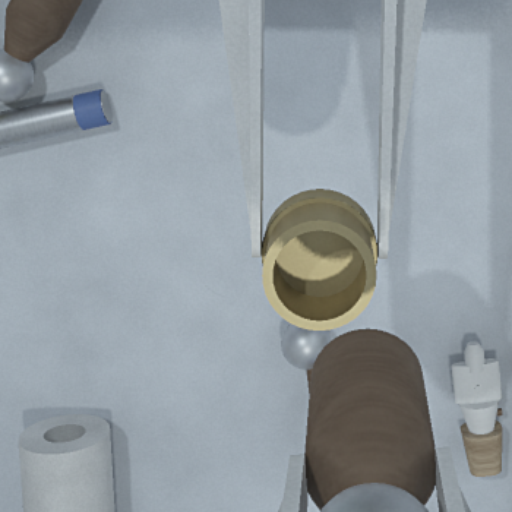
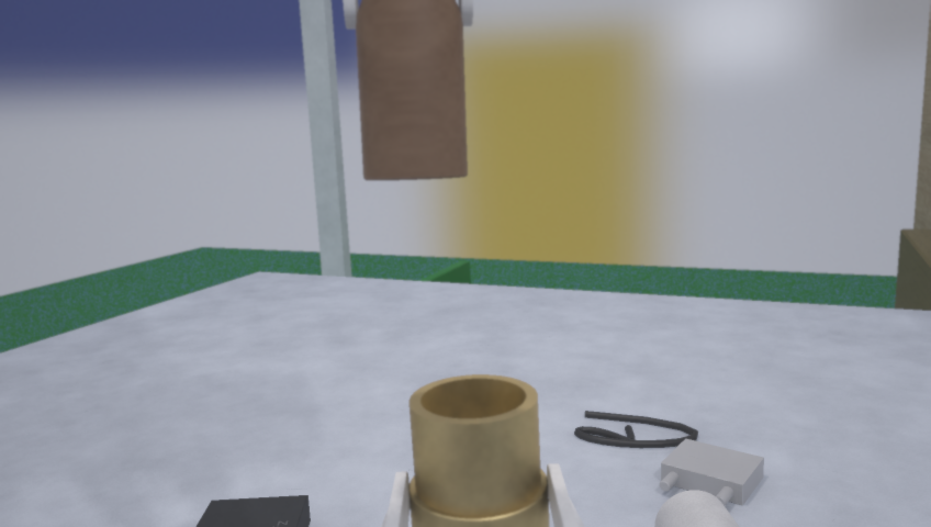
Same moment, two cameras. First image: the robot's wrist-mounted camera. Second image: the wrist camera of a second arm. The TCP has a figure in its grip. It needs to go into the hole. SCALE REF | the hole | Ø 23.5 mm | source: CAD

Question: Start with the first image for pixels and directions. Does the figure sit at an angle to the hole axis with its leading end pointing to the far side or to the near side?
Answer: Near side
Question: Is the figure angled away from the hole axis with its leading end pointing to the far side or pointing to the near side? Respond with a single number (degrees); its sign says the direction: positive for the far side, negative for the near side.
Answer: -3.2
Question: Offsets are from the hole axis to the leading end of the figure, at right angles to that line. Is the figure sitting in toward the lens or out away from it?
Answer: out
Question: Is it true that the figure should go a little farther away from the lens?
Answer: No
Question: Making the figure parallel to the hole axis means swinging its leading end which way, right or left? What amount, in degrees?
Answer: 1.6° left
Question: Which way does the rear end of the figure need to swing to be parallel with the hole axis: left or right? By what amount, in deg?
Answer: 1.6° right
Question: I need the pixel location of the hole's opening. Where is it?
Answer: (319, 276)
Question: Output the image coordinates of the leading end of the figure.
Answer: (366, 380)
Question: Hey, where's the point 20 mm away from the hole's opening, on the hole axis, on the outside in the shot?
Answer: (319, 301)
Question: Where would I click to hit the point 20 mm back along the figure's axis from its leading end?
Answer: (369, 429)
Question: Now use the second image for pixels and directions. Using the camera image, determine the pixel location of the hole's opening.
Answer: (473, 397)
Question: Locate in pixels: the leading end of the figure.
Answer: (415, 178)
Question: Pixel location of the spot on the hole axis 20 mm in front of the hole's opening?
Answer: (468, 310)
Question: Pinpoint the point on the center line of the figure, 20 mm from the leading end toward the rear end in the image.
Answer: (411, 85)
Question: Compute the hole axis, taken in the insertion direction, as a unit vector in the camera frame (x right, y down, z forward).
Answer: [0.06, 0.98, 0.19]
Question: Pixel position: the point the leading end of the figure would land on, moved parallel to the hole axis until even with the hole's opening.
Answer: (430, 387)
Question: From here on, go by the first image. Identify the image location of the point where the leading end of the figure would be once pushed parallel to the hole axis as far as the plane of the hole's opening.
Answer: (358, 303)
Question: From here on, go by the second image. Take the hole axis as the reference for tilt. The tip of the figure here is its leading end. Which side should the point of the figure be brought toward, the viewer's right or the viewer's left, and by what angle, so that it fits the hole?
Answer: The viewer's right, 1.5°
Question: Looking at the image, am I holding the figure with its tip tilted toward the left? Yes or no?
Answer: Yes
